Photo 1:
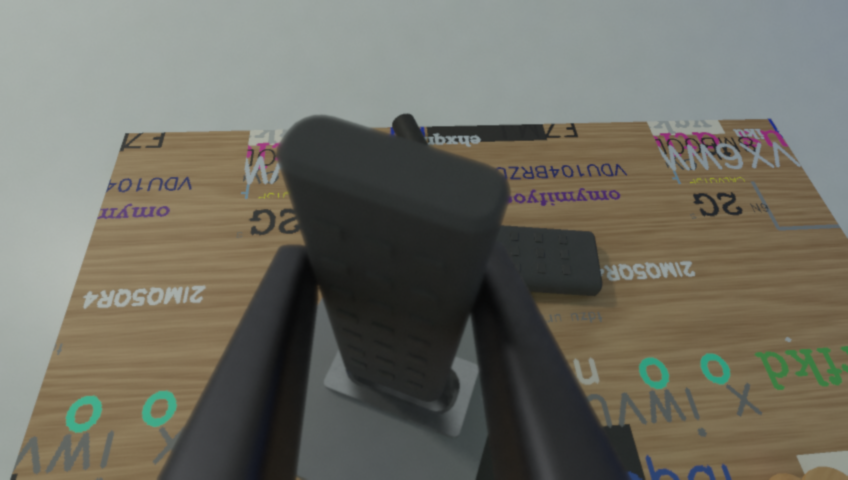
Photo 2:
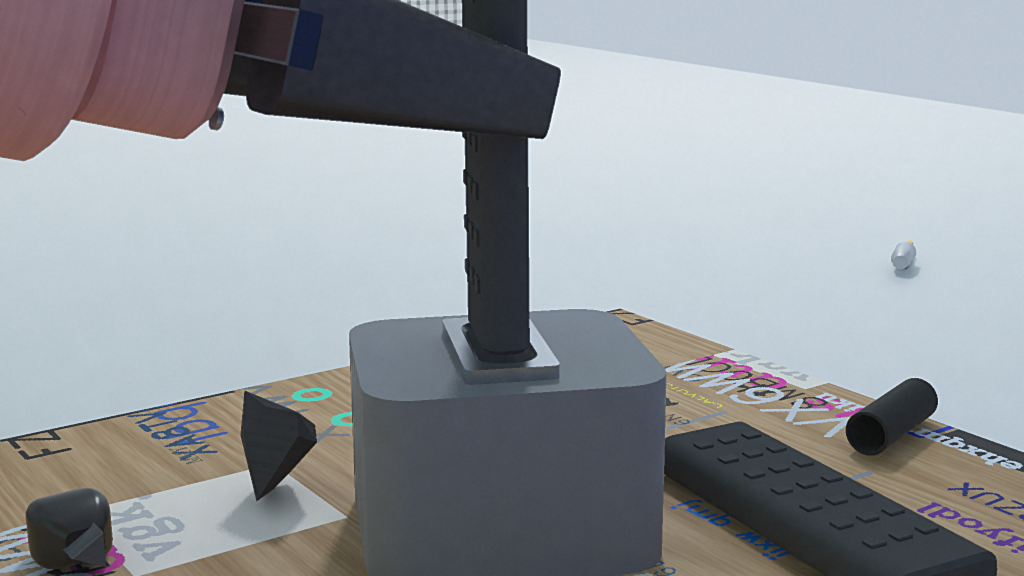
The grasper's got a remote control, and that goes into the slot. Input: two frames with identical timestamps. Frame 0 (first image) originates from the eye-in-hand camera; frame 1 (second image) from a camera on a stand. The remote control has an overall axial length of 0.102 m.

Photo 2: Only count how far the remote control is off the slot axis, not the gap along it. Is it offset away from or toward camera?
Away
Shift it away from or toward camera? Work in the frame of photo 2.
Toward
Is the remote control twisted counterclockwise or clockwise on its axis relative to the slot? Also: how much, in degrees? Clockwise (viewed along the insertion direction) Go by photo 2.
0°
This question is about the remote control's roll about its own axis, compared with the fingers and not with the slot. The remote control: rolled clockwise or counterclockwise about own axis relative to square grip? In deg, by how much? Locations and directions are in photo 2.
23° clockwise
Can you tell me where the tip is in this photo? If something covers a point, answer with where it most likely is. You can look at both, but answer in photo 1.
(394,370)
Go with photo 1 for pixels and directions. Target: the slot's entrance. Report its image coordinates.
(402,375)
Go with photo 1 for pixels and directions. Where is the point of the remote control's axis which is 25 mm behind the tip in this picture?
(394,344)
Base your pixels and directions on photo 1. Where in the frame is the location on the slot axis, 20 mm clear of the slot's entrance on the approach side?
(403,355)
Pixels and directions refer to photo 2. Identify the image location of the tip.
(498,336)
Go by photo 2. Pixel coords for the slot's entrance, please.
(498,340)
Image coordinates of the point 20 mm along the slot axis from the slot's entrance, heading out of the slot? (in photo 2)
(497,266)
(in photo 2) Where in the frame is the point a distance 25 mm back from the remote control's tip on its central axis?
(496,244)
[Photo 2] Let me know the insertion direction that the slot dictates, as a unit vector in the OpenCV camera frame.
[0.01, 0.96, 0.27]
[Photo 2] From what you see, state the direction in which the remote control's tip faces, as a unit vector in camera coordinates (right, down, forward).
[0.01, 0.96, 0.27]
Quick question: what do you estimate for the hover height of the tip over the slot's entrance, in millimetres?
0.2
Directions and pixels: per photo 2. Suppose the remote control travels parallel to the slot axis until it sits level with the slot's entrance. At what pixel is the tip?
(498,337)
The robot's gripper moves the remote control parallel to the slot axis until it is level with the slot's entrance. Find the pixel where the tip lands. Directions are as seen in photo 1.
(394,370)
